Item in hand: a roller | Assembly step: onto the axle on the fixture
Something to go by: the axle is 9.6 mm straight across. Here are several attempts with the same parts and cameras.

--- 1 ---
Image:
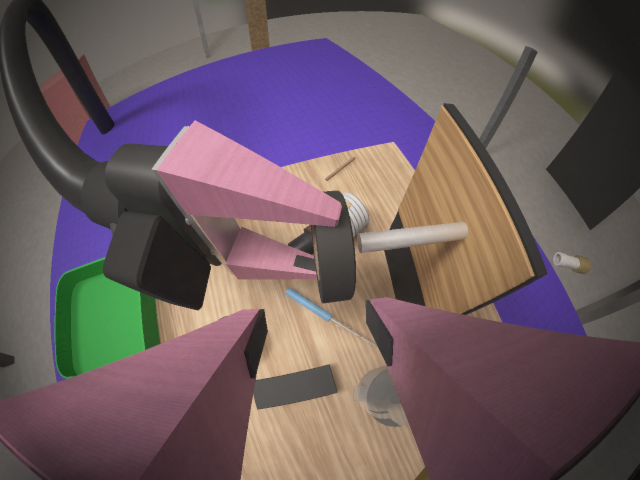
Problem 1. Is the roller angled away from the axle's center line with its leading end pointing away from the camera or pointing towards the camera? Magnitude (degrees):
0.0°
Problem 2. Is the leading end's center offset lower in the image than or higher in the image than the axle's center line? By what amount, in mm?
0.0 mm

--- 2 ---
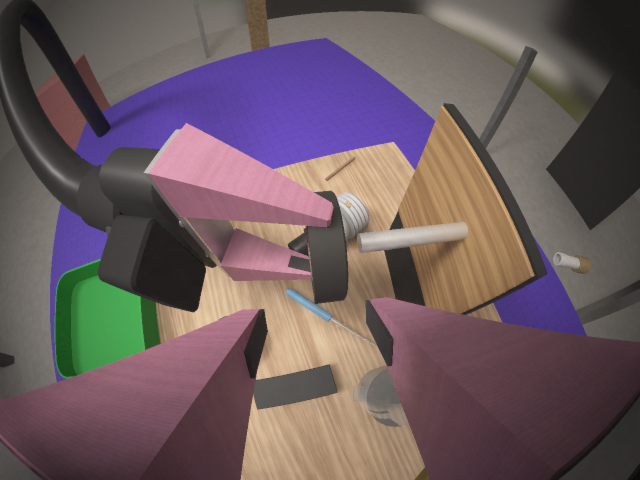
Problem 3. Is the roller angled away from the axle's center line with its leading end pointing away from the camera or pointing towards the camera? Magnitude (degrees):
0.0°
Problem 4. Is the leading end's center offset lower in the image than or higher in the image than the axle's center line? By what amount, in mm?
higher, 0.2 mm

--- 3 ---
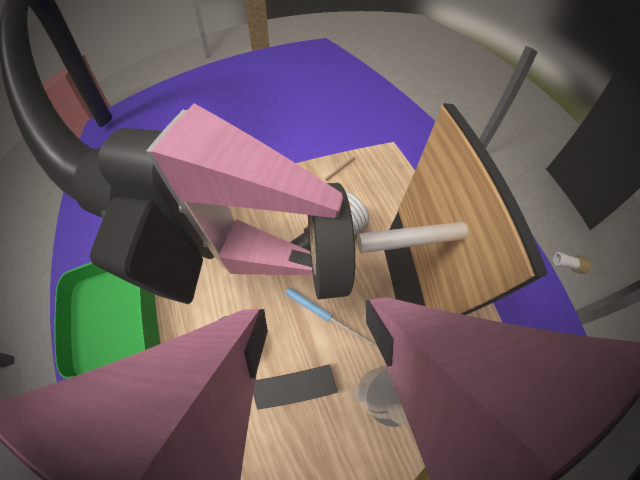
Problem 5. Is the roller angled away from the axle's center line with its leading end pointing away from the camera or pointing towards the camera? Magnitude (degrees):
away, 1.7°
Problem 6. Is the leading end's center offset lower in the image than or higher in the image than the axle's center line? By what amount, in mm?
higher, 2.6 mm

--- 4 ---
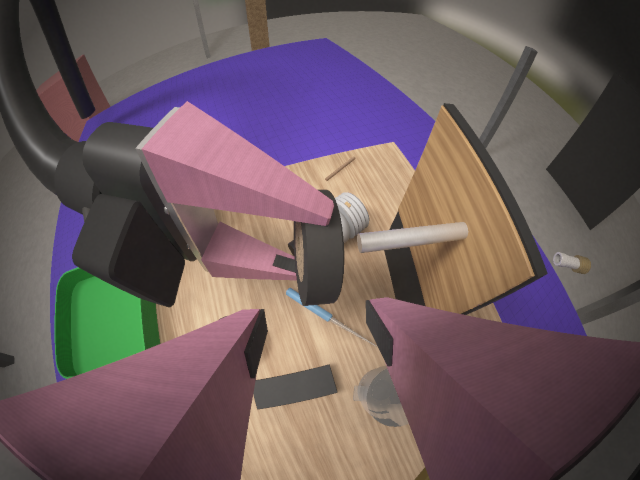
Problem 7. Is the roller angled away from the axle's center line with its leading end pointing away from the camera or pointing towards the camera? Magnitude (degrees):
away, 7.2°
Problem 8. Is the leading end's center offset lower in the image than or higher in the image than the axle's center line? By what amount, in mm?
higher, 0.1 mm

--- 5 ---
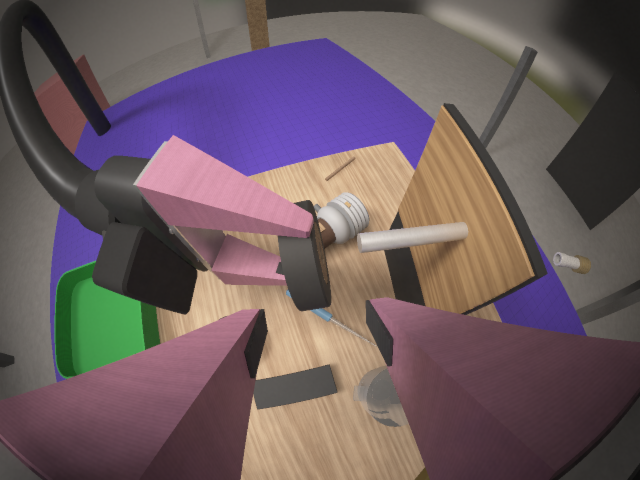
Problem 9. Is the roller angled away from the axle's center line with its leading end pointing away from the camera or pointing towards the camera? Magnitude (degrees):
towards, 8.7°
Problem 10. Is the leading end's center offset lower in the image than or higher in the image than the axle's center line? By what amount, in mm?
lower, 2.5 mm

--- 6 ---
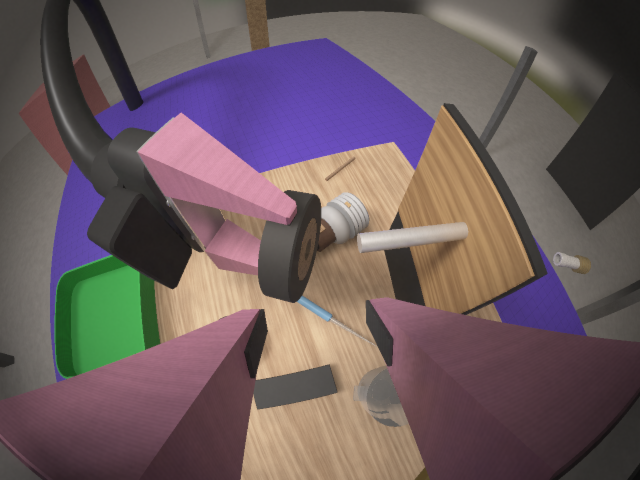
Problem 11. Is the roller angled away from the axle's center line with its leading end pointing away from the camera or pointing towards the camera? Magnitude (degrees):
towards, 13.0°
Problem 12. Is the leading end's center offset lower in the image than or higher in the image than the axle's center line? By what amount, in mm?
lower, 0.2 mm

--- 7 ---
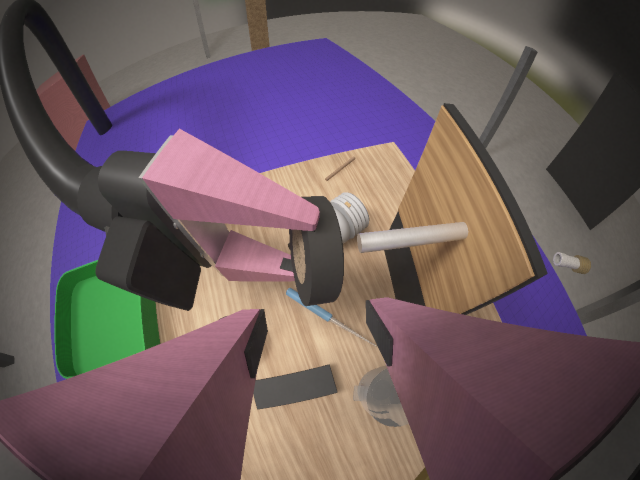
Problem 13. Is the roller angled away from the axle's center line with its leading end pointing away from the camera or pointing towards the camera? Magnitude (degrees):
away, 11.1°
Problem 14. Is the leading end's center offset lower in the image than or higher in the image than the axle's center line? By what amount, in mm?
lower, 1.0 mm

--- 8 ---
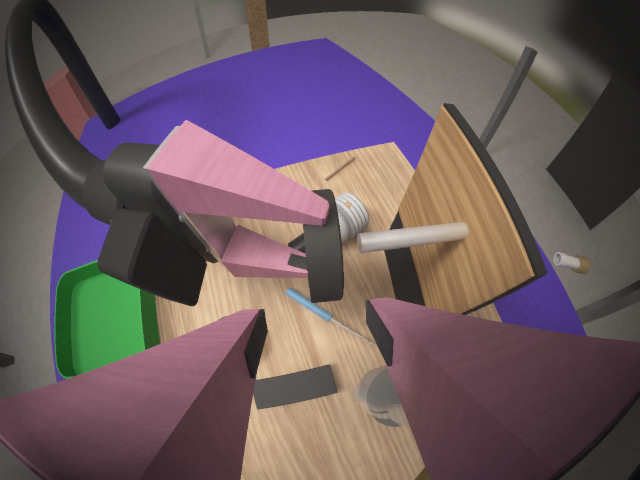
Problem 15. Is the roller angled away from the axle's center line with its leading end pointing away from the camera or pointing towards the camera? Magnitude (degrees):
towards, 1.9°
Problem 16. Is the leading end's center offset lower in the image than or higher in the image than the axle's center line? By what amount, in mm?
higher, 0.7 mm
